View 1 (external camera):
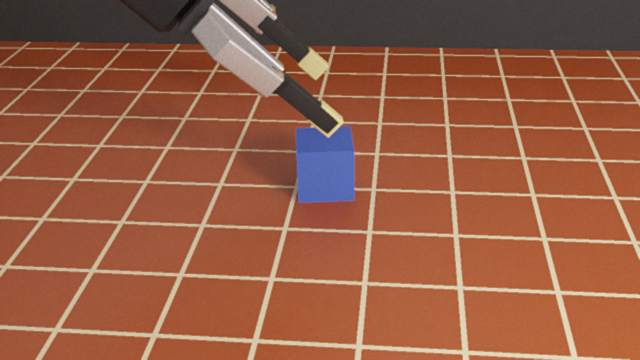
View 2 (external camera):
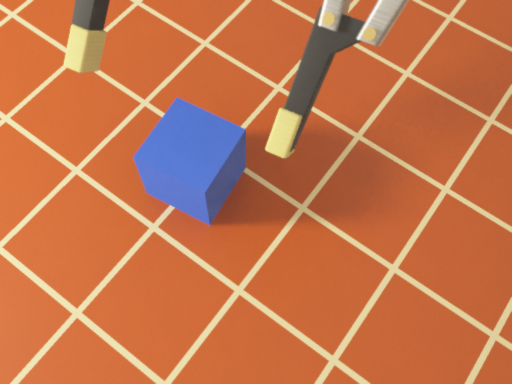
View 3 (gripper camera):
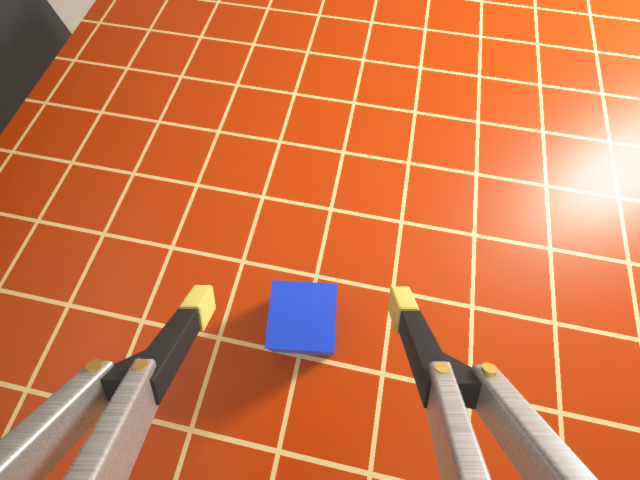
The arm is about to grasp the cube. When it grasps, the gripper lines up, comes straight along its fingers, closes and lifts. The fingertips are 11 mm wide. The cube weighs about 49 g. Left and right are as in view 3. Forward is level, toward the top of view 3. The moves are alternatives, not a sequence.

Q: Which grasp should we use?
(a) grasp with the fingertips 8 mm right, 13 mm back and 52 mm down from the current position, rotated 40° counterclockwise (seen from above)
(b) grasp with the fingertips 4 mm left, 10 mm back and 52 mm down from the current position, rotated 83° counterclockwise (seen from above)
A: (b)

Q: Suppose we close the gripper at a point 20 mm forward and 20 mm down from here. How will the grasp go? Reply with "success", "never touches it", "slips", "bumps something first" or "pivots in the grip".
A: never touches it

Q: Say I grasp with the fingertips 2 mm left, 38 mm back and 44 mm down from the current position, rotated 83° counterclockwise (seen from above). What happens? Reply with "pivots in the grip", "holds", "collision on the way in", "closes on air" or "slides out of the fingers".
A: collision on the way in

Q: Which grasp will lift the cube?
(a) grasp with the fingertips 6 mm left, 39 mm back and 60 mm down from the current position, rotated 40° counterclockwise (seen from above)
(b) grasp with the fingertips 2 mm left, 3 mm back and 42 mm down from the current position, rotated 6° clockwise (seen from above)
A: (b)

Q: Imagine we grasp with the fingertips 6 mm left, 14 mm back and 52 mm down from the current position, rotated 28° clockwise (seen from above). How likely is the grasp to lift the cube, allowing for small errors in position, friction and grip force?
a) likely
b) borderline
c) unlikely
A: b

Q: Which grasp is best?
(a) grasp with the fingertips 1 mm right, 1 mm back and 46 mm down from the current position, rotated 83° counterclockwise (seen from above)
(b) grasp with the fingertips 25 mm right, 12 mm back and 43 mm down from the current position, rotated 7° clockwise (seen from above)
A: (a)

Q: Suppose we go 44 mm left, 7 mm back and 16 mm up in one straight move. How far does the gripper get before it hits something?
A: All the way

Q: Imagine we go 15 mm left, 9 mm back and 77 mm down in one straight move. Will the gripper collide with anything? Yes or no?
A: Yes
